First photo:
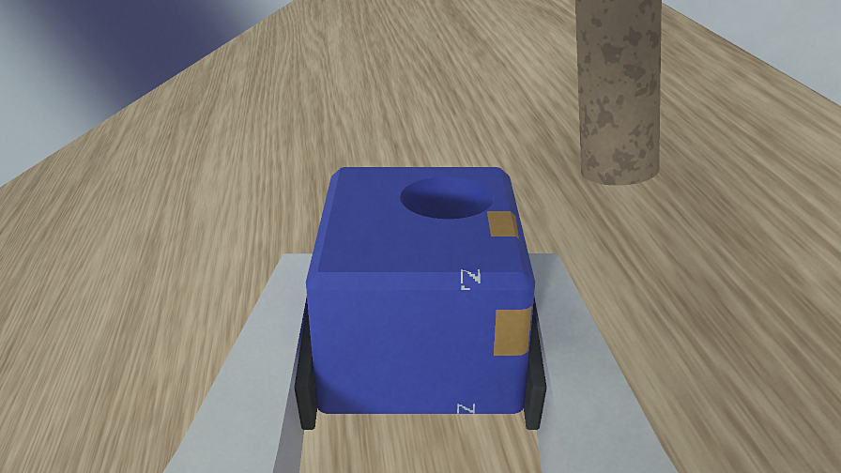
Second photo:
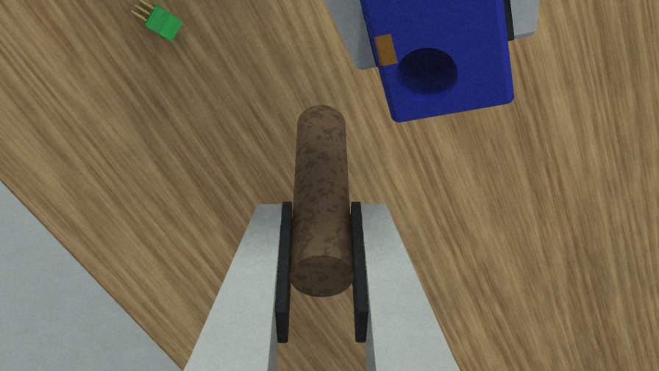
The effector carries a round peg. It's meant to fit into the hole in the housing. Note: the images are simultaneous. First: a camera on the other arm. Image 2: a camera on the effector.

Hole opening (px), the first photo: (446, 196)
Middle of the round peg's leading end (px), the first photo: (619, 170)
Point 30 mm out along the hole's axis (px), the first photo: (450, 25)
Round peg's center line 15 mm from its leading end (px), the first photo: (618, 91)
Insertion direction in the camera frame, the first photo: [0.00, 0.87, 0.50]
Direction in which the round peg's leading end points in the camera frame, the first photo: [0.13, 0.89, 0.45]
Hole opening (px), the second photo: (426, 75)
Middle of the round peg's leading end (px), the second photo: (321, 125)
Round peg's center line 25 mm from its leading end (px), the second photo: (321, 180)
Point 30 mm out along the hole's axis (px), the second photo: (426, 140)
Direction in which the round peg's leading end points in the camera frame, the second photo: [-0.01, -0.65, 0.76]
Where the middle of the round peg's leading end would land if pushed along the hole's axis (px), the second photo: (321, 123)
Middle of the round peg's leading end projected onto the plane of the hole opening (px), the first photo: (618, 175)
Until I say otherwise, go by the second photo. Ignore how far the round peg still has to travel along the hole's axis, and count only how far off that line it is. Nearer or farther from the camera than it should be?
farther
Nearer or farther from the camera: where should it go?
nearer
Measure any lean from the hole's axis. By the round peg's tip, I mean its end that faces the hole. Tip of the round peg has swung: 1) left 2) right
1
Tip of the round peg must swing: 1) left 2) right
2
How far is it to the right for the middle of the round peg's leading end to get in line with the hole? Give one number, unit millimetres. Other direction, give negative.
+27.3
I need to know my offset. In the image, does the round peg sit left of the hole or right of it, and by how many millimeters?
Left of it, 27.3 mm
